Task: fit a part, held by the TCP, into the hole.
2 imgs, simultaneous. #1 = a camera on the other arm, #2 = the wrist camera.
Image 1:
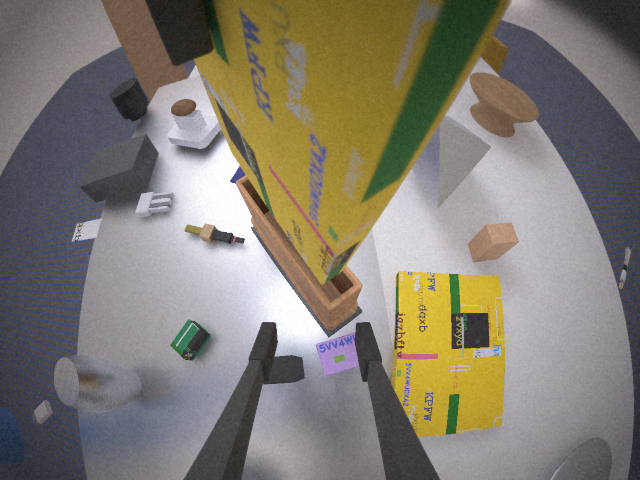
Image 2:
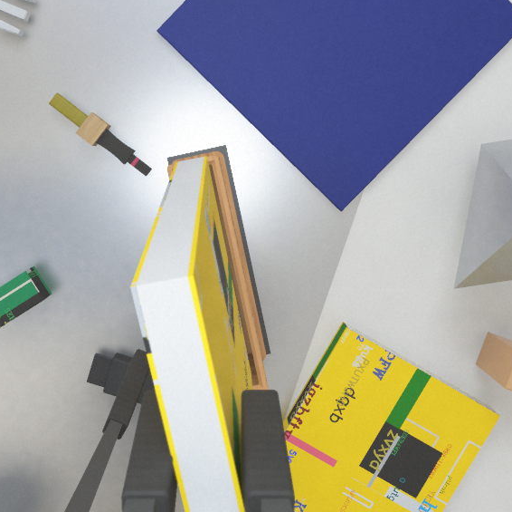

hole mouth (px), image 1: x=290, y=226
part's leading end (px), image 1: x=280, y=206
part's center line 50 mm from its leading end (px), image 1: x=266, y=143
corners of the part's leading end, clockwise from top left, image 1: x=232, y=154, x=249, y=144, x=341, y=271, x=321, y=285
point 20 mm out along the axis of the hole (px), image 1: x=283, y=205
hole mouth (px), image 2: x=217, y=279
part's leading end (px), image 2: x=214, y=271
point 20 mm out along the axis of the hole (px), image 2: x=217, y=290
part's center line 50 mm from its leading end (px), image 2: x=213, y=333
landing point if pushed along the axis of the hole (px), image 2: x=215, y=265
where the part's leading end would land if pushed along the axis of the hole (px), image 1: x=284, y=219

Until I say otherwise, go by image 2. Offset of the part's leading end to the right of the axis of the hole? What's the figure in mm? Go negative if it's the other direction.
-1

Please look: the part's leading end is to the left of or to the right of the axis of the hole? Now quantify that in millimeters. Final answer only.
left, 1 mm

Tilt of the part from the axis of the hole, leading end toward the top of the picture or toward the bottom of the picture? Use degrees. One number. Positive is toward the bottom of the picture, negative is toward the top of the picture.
-11

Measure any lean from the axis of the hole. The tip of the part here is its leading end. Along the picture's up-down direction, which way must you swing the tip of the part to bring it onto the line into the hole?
Downward

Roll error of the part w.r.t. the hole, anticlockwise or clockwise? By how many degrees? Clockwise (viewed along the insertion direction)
clockwise, 1°

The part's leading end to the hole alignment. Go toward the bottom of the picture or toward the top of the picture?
down

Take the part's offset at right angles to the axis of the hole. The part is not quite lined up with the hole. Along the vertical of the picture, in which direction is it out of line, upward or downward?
Upward

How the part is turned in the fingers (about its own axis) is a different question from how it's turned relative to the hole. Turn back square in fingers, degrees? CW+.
+11°
